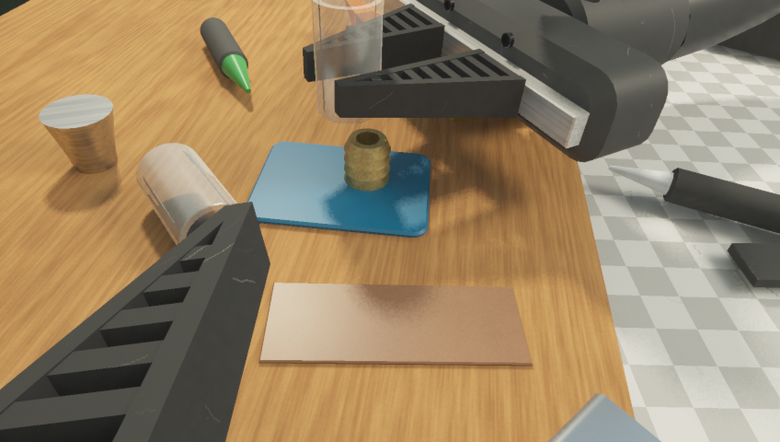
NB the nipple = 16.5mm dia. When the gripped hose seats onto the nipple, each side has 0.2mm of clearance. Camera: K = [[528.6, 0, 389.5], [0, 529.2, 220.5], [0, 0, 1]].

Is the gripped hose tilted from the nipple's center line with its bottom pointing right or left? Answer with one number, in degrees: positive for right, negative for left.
+1
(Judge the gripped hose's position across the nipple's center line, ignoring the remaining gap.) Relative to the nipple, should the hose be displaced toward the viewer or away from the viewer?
Toward the viewer
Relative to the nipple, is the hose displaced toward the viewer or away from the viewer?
Away from the viewer
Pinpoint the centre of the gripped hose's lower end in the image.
(348, 107)
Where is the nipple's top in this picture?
(367, 138)
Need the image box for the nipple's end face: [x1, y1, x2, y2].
[349, 128, 386, 148]
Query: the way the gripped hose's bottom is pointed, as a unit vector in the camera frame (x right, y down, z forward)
[-0.04, 0.74, 0.67]
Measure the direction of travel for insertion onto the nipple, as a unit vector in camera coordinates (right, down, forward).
[-0.05, 0.75, 0.66]
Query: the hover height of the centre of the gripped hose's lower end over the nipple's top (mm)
9 mm
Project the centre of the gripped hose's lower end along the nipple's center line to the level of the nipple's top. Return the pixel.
(348, 131)
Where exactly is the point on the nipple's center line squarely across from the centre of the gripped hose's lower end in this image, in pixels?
(368, 114)
